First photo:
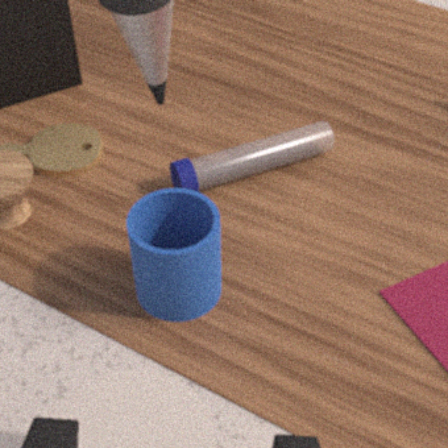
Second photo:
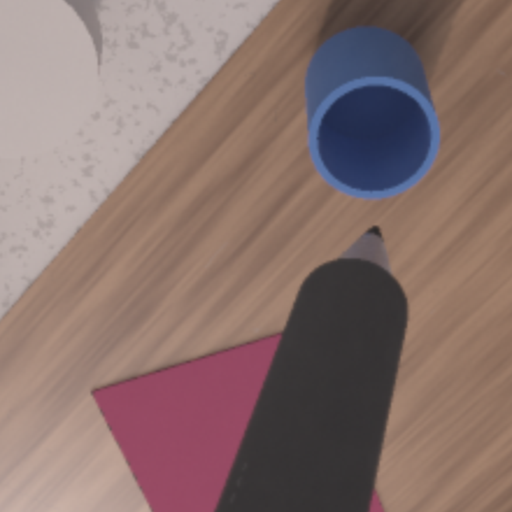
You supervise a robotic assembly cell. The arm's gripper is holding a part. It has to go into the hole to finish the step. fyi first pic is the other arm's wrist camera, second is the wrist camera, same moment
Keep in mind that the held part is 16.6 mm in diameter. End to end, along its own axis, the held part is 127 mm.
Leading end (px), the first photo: [160, 102]
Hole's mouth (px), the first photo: [173, 220]
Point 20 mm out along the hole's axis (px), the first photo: [168, 161]
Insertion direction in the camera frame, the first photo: [0.02, 0.62, 0.78]
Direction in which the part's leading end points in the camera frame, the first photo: [0.08, 0.46, 0.88]
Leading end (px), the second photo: [375, 229]
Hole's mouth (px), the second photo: [374, 139]
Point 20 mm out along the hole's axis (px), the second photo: [381, 184]
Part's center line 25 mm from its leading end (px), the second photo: [357, 291]
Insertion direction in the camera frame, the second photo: [-0.03, -0.53, 0.85]
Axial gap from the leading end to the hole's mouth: 39.6 mm
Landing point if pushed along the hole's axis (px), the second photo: [360, 135]
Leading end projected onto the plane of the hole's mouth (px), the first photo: [171, 227]
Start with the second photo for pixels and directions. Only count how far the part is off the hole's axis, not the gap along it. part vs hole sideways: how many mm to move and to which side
2.4 mm, right
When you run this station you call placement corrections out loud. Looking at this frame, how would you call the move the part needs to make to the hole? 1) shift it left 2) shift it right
2
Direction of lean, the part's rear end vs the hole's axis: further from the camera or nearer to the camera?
Nearer
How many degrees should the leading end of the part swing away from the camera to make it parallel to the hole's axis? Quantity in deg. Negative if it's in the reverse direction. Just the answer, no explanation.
-7
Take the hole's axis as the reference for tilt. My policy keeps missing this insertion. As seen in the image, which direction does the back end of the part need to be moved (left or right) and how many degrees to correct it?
Right, 9 degrees
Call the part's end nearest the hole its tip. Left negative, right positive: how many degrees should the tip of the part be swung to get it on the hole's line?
-9°
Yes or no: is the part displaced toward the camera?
Yes
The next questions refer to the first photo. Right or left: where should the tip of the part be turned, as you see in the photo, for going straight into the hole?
left
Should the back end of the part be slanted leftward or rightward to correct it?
It should be slanted rightward.
